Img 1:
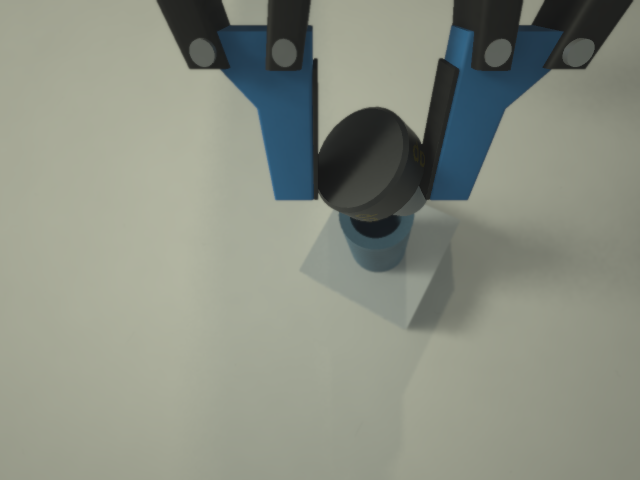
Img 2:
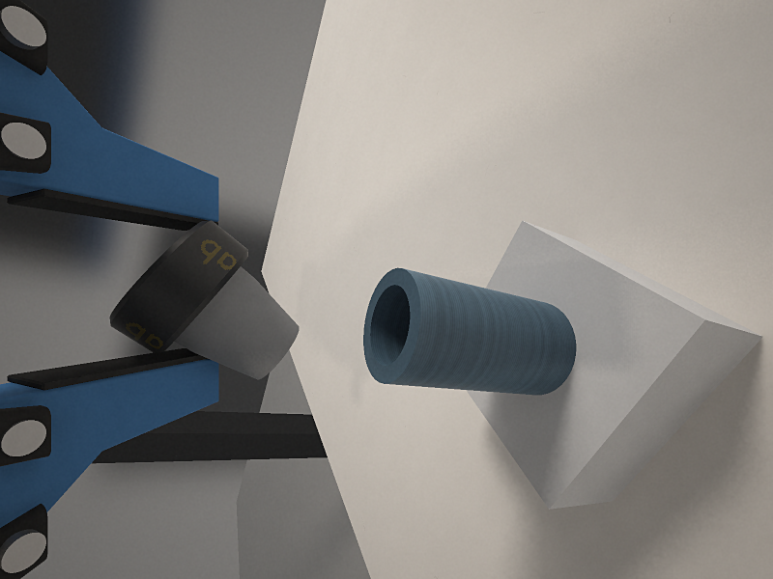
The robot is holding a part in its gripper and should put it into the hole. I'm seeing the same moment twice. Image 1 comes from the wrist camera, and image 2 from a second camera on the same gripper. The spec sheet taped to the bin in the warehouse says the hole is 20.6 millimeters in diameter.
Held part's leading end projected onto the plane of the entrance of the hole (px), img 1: [402, 219]

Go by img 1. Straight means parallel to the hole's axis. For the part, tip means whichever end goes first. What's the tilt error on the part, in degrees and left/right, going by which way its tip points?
28° right

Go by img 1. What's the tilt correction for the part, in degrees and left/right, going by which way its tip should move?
28° left

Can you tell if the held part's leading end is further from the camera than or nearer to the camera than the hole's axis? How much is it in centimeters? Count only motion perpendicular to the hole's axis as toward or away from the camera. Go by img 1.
Nearer, 0.20 cm
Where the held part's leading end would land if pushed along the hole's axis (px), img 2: [376, 361]
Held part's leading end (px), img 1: [406, 193]
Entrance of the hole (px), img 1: [375, 213]
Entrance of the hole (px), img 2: [388, 324]

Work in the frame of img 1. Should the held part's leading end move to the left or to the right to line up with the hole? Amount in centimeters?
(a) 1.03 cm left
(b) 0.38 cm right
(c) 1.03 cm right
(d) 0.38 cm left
a

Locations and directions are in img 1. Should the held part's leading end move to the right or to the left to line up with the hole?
Left
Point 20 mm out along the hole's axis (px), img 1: [374, 193]

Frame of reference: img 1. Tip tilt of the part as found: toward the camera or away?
As found, the tip is tilted 4° away from the camera.

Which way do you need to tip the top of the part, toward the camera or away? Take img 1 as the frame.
away
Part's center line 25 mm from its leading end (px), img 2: [180, 282]
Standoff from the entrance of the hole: 2.56 cm
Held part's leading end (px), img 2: [277, 351]
